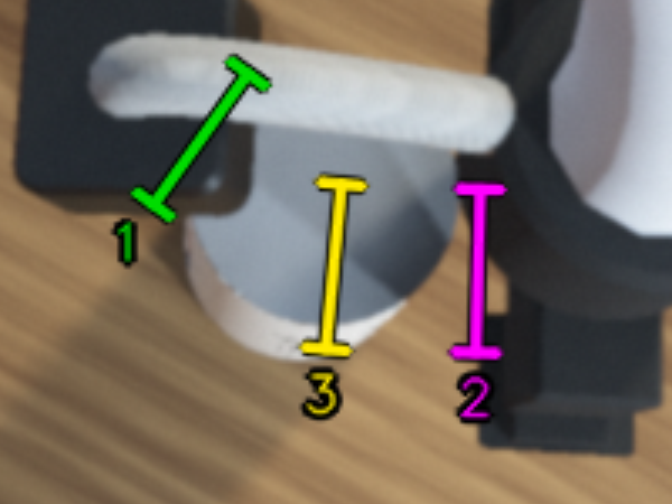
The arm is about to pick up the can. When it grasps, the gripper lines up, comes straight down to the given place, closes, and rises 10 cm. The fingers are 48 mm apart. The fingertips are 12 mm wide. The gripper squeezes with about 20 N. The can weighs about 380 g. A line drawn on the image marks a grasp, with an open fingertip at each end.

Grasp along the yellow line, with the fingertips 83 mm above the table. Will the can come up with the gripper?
No.
